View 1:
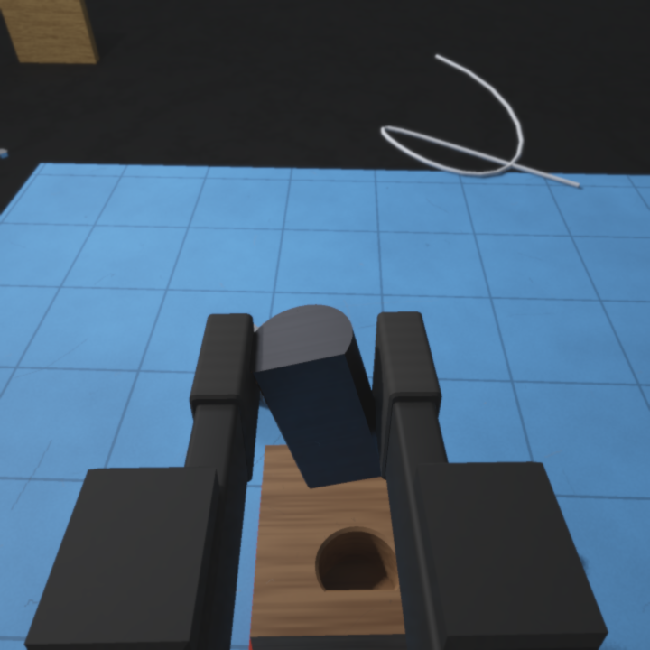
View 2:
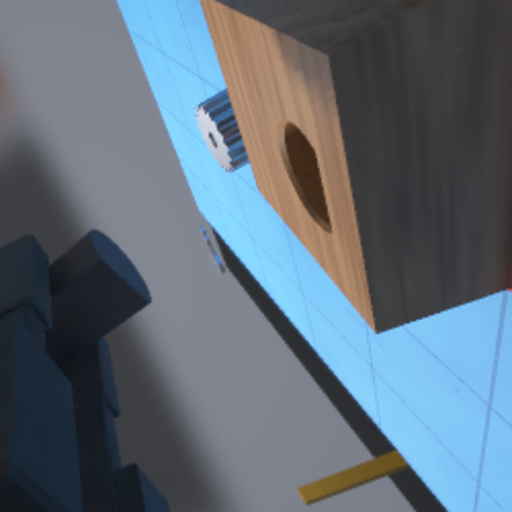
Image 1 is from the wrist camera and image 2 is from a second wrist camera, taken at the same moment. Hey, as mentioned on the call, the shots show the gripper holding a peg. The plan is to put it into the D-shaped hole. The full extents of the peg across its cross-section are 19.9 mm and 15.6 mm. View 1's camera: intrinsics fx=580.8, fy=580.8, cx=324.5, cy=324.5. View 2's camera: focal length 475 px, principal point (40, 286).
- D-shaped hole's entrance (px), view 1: (358, 565)
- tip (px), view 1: (345, 460)
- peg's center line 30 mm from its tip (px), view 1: (308, 366)
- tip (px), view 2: (121, 265)
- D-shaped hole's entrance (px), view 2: (306, 177)
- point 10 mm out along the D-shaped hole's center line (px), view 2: (250, 202)
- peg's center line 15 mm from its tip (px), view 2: (69, 306)
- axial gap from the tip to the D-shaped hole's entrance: 37 mm
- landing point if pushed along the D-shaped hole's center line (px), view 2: (301, 185)
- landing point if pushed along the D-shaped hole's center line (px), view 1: (342, 552)

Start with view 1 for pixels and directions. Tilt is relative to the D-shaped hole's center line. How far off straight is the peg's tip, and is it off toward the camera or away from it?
4°, away from the camera

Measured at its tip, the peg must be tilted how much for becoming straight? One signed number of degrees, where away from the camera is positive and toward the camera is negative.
-4°

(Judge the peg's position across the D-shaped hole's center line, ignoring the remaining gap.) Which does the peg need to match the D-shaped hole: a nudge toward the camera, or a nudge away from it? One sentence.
It needs a nudge toward the camera.

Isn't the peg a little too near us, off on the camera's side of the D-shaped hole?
No

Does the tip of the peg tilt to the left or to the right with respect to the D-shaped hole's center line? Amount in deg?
right, 14°

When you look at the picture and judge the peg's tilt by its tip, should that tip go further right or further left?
The tip should go further left.

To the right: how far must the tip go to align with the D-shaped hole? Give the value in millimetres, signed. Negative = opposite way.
+4

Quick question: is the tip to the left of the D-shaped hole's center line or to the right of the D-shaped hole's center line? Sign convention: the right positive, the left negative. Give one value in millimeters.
-4

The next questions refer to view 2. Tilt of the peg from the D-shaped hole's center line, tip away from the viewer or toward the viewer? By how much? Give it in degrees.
toward, 7°

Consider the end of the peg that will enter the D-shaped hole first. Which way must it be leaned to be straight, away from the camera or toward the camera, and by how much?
Away from the camera, 7°
